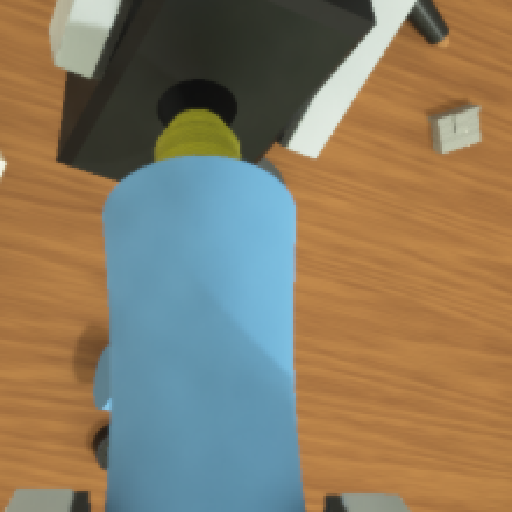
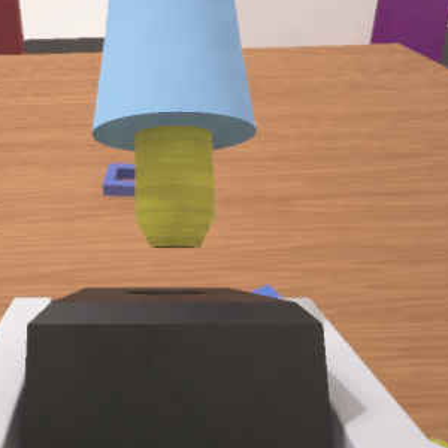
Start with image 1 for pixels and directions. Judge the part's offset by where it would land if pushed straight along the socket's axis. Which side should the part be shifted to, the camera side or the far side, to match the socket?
The far side, 2.9 mm.
